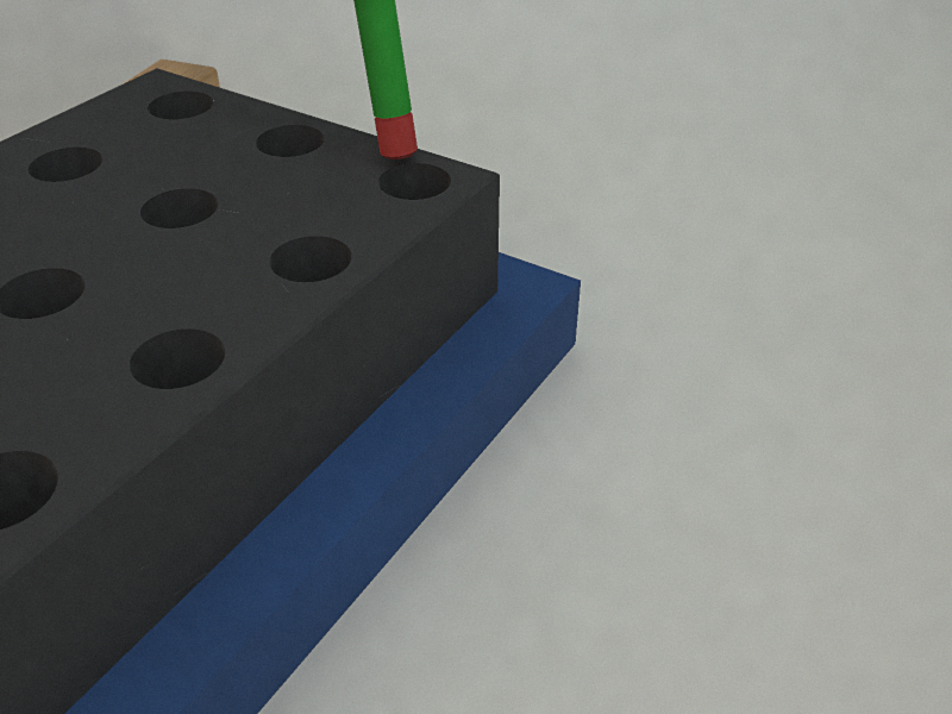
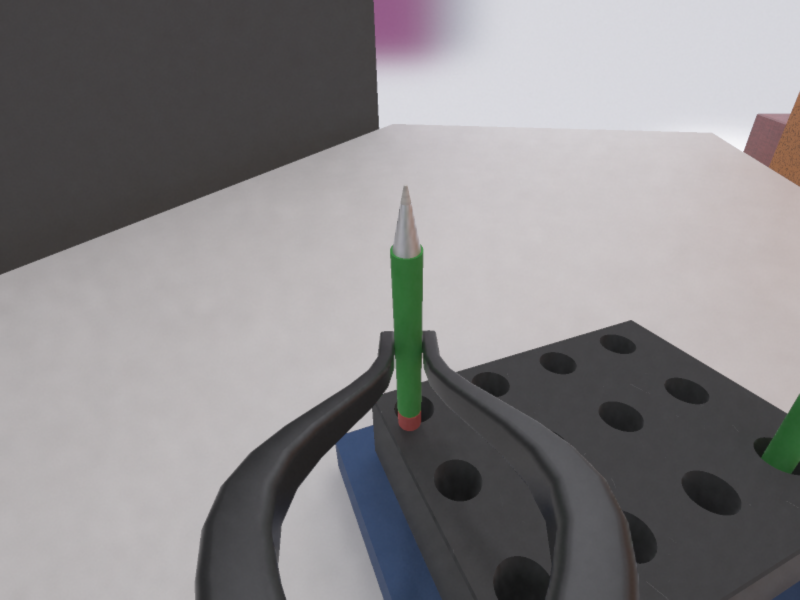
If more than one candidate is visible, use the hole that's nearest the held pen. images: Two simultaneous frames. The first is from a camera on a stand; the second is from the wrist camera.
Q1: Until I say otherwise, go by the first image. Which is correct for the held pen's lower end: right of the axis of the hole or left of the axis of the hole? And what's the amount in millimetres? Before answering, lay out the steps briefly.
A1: Lower end at (399, 154), hole at (414, 180)
Gap along the axis ≈ 1.9 mm
Pushed straight in, it lands at (400, 161)
Its miss has a component of 13.6 px left
Scale that way ≈ 4.45 px/mm
Offset = 13.6 / 4.45 = 3.1 mm
Final answer: Left, 3.1 mm

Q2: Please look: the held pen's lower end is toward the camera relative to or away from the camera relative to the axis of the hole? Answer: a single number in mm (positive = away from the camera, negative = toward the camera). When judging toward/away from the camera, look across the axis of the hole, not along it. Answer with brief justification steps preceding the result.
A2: The first image: lower end at (399, 154), hole at (414, 180)
The second image: lower end at (409, 422), hole at (414, 408)
Let g be the gap along the axis, d the offset away from the first image's camera, and s the offset to the right in the first image
s ≈ -3.1 mm
In the first image it looks 6.0 mm out along the axis: 0.87 g + 0.49 d = 6.0
In the second image it looks -5.2 mm out along the axis: 0.71 g - 0.61 d + 0.35 s = -5.2
Solving: g = 1.9 mm, d = 8.9 mm
Final answer: 8.9

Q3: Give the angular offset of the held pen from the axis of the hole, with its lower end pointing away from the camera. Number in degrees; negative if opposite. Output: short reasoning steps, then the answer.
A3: If it were straight, the held pen would be seen about 62° from end-on
It's seen about 72° from end-on
Its top leans 72 - 62 = 10° away from the camera, so its lower end points toward the camera
Final answer: -10

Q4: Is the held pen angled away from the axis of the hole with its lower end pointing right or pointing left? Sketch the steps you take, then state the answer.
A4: Lower end at (399, 154)
30 mm back along its center line: (377, 18)
If it were straight, that would be at (392, 24)
The difference has a component of 14.9 px left
At about 4.79 px/mm, that's 14.9 / 4.79 = 3.1 mm
Its top leans asin(3.1 / 30) = 6° that way, so its lower end points right
Final answer: Right
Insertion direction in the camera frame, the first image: [0.00, 0.76, 0.64]
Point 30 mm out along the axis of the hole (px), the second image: (413, 348)
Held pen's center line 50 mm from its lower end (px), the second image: (408, 331)
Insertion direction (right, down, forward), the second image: [0.02, 0.87, 0.50]
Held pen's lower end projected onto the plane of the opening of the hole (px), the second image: (409, 425)

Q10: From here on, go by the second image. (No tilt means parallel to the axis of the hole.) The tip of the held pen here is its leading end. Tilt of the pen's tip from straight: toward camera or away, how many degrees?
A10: Away, 12°

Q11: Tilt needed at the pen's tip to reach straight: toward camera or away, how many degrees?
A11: Toward, 12°
